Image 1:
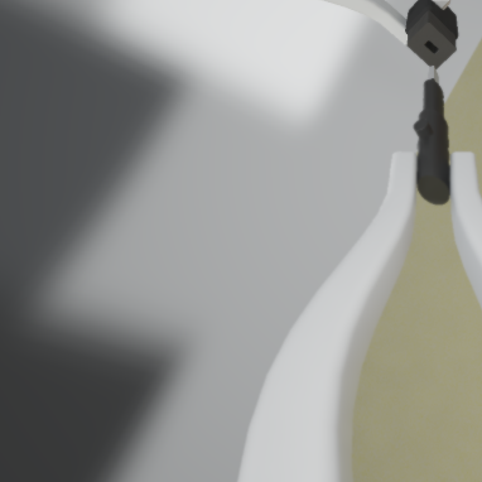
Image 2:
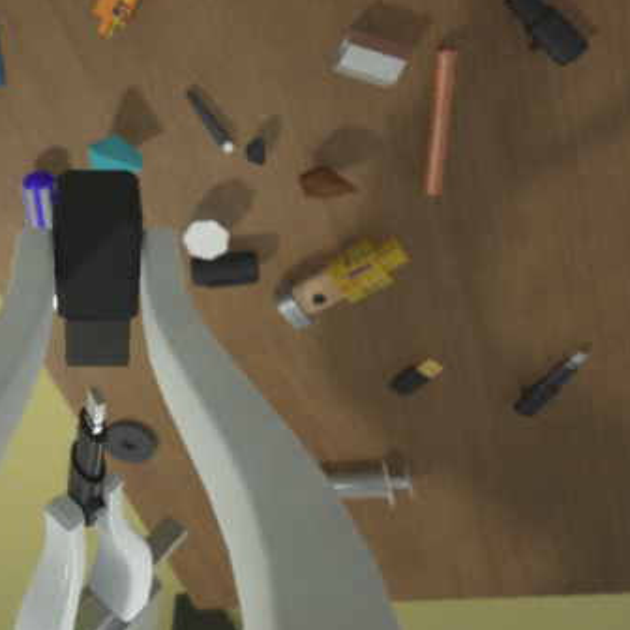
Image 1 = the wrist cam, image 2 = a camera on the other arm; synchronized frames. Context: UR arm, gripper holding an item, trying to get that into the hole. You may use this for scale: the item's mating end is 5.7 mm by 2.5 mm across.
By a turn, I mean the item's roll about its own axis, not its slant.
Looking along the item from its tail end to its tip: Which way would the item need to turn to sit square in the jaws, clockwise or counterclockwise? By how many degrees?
clockwise, 22°

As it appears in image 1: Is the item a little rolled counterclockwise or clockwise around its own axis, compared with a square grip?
counterclockwise

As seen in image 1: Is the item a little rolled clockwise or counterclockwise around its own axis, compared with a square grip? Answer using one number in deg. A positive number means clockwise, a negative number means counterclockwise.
-22

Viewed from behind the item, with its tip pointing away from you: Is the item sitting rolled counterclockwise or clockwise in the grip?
counterclockwise
